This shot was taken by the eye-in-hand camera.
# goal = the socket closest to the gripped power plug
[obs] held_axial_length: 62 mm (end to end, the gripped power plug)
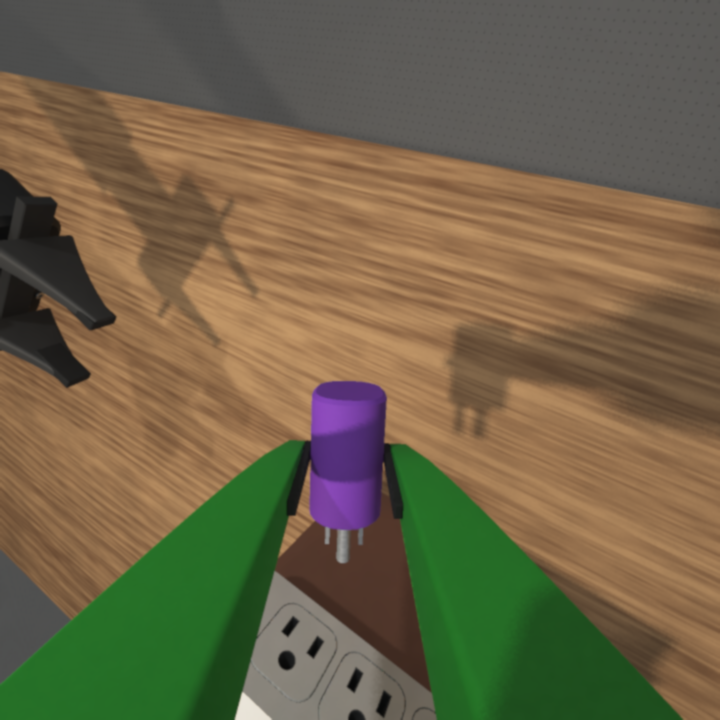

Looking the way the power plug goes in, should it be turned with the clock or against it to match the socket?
With it
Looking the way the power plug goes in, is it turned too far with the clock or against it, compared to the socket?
Against it
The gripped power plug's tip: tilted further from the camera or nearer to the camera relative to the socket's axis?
Nearer
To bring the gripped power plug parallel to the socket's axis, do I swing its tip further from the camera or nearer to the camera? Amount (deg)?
4° further
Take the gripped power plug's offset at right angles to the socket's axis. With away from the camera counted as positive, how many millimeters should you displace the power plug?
-8.3 mm
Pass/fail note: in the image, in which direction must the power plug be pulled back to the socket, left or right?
Left
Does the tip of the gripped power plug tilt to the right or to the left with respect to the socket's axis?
Right
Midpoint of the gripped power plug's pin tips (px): [343, 548]
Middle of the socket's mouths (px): [295, 647]
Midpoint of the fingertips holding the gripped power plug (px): [347, 446]
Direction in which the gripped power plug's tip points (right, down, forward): [-0.04, 0.98, 0.17]
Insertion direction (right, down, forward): [-0.33, 0.89, 0.30]
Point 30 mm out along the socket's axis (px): [318, 593]
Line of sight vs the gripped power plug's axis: 53°
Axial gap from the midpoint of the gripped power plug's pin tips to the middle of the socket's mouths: 45.8 mm
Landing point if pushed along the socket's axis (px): [308, 630]
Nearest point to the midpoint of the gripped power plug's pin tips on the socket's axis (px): [331, 562]
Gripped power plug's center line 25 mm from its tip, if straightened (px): [365, 496]
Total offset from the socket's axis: 8.5 mm
